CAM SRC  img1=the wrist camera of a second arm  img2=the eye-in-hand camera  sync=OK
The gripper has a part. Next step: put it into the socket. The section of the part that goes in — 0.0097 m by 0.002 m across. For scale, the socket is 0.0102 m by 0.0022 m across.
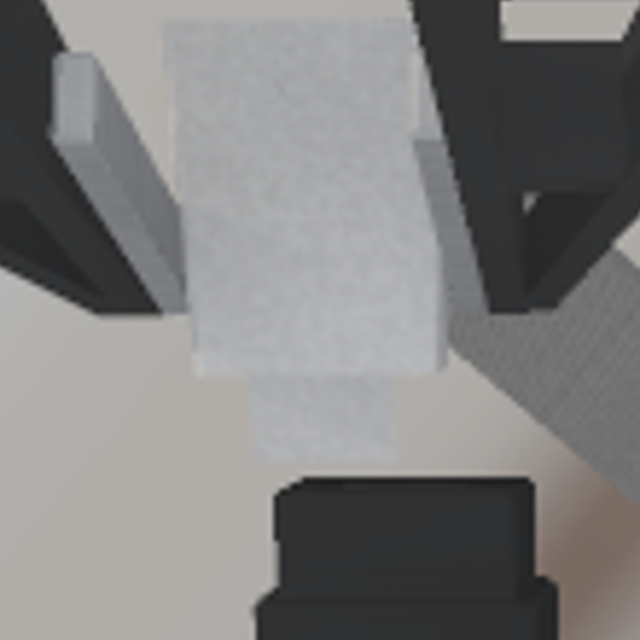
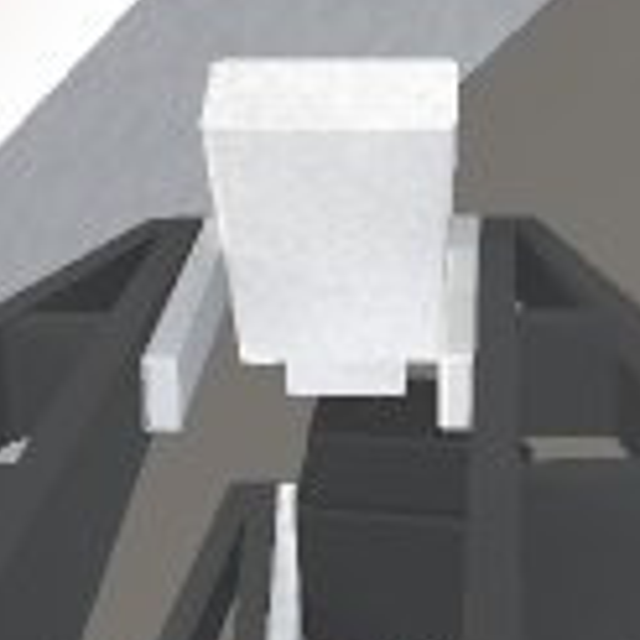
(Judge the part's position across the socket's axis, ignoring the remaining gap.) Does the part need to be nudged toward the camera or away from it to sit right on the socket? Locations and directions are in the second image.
Toward it
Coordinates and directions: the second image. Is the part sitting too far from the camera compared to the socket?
Yes
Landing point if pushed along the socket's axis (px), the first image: (327,483)
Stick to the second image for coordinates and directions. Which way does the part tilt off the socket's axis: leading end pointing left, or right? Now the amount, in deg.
0°
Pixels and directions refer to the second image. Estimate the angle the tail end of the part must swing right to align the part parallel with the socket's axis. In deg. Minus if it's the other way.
0
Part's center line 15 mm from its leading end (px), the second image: (339,242)
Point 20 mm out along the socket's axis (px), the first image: (398,184)
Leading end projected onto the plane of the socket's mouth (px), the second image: (348,402)
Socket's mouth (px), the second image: (412,407)
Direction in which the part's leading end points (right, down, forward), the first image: [0.01, 0.99, 0.15]
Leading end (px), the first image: (327,460)
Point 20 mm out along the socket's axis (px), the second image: (406,213)
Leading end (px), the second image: (347,387)
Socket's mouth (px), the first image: (406,484)
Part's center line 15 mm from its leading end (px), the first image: (319,237)
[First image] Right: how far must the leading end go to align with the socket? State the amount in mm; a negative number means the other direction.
5.2
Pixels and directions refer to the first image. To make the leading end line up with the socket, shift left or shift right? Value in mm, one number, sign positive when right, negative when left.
5.2
